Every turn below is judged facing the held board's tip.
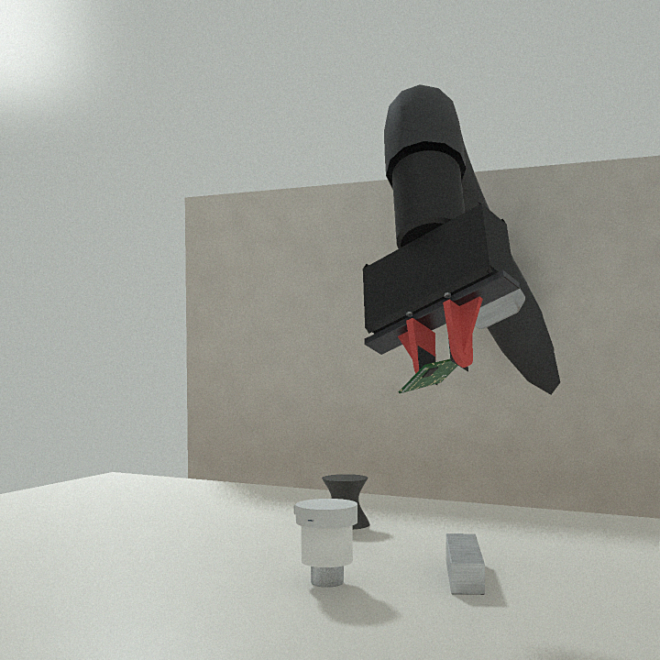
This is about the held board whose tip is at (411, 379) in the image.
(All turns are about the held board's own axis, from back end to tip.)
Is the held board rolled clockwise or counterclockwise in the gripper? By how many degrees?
Counterclockwise, 19°
